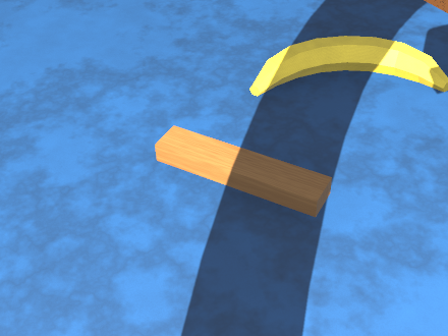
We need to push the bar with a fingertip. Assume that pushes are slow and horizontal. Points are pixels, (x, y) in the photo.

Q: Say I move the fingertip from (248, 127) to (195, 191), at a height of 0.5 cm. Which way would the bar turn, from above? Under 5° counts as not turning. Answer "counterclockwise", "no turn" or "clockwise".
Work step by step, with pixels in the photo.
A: In the photo, it goes mostly down.
The center of mass is at (240, 168).
The push's line passes left of the center of mass.
Pushing down, left of the center of mass, turns it counterclockwise.
Answer: counterclockwise
